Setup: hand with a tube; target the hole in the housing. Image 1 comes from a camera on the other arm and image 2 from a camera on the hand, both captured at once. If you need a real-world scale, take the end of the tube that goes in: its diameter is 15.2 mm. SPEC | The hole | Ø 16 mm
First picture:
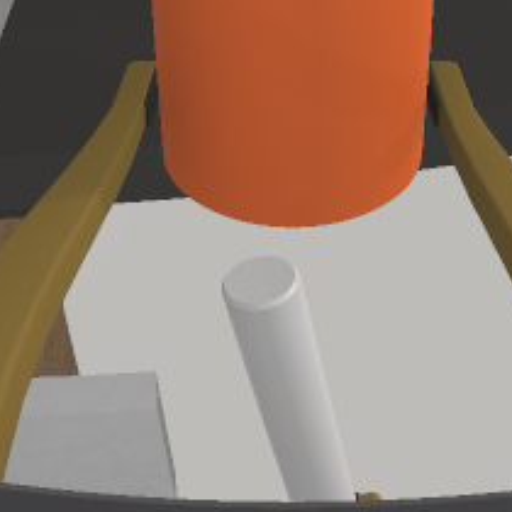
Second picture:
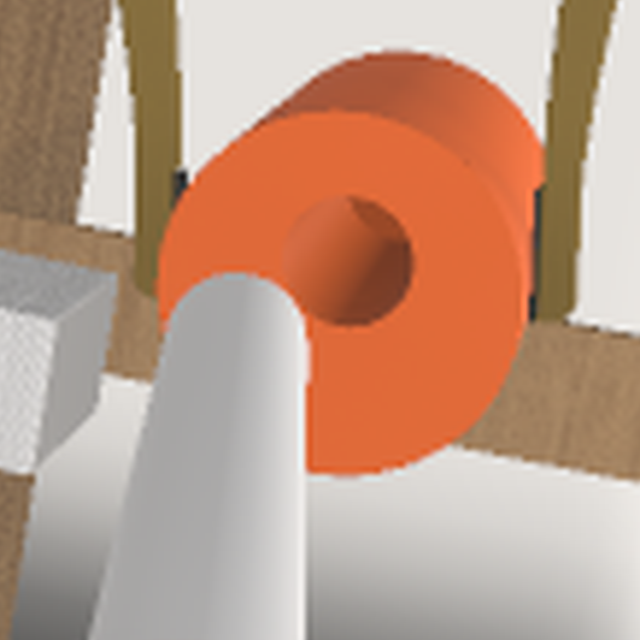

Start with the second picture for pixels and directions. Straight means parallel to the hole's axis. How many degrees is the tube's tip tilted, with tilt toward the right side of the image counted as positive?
-10°
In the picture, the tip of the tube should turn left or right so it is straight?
right
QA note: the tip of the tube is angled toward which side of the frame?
Left
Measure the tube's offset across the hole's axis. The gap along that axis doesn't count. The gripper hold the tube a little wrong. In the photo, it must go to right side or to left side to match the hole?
Right side
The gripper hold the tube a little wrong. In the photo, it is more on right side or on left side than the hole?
Left side
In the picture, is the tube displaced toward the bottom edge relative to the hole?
Yes
